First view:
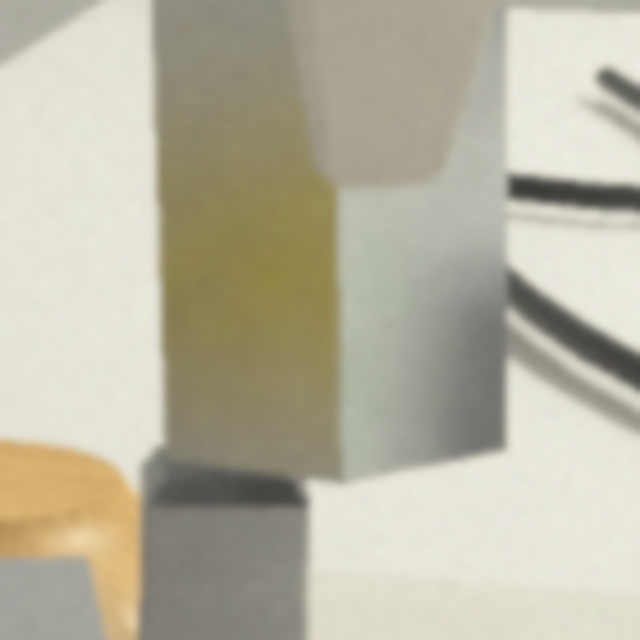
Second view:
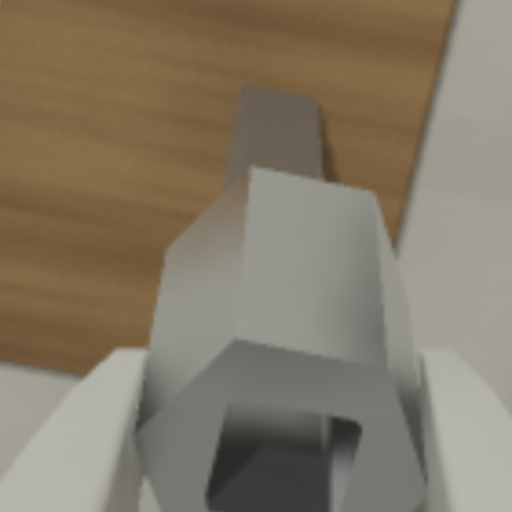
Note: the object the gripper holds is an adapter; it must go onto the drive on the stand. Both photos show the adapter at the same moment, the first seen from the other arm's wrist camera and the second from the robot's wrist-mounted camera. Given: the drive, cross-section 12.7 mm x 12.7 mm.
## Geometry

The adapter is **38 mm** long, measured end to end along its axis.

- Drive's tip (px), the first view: (224, 462)
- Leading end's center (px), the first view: (329, 432)
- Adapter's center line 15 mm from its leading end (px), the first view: (326, 239)
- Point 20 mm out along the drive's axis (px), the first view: (229, 205)
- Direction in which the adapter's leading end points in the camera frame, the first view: [0.03, 0.96, 0.27]
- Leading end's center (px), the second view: (288, 273)
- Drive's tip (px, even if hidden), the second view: (268, 320)
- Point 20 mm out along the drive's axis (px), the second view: (265, 407)
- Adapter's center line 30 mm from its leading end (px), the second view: (283, 417)
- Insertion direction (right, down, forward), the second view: [-0.04, -0.28, 0.96]
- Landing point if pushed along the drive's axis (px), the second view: (288, 263)
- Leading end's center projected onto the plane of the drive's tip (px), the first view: (328, 466)
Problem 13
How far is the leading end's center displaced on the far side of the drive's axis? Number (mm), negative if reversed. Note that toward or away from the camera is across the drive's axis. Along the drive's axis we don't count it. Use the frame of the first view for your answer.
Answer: 0
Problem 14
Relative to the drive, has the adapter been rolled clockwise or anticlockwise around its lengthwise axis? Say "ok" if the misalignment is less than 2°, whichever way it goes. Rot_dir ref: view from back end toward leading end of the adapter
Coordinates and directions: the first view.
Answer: ok
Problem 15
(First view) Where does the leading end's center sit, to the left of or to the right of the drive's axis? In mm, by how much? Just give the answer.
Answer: Right, 8 mm
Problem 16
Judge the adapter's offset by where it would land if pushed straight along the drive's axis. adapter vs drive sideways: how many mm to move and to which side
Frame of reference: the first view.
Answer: 8 mm, left
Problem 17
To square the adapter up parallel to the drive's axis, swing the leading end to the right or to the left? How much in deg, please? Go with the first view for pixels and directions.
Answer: Left, 2°
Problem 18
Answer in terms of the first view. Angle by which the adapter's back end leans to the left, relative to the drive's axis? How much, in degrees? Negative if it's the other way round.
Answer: 2
